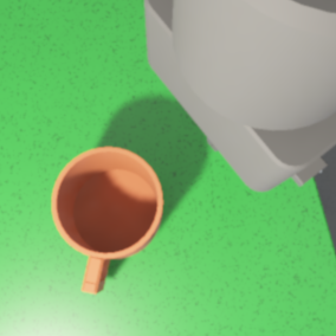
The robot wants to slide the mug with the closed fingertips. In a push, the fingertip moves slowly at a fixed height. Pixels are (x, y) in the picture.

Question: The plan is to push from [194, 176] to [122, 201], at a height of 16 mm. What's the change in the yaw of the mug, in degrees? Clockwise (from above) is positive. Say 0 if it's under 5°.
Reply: -16
